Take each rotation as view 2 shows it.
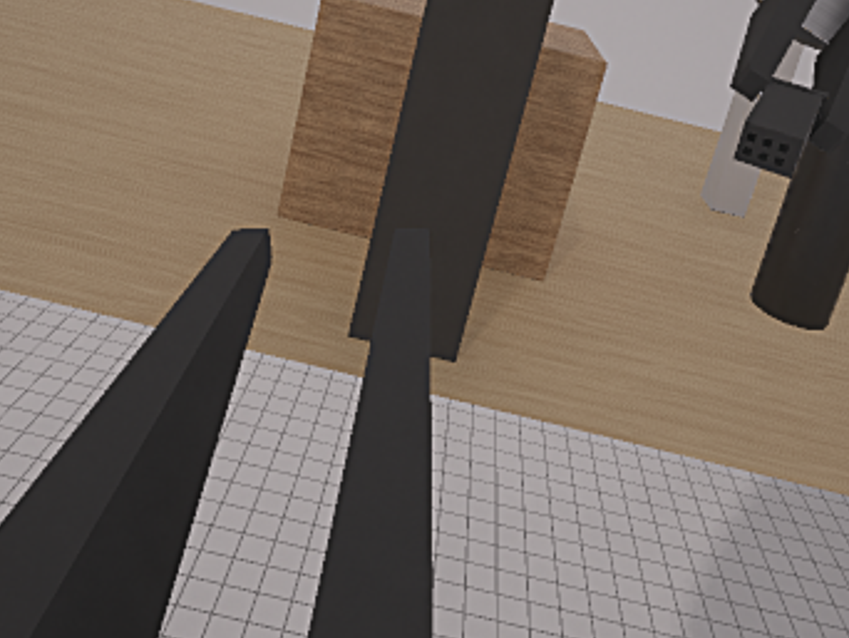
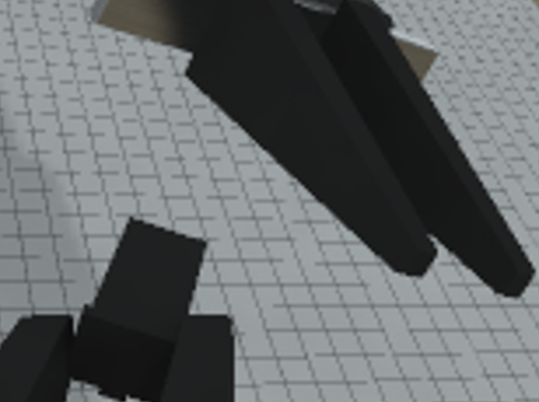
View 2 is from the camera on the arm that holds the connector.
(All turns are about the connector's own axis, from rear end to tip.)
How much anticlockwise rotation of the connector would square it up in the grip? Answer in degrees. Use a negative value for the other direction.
+19.6
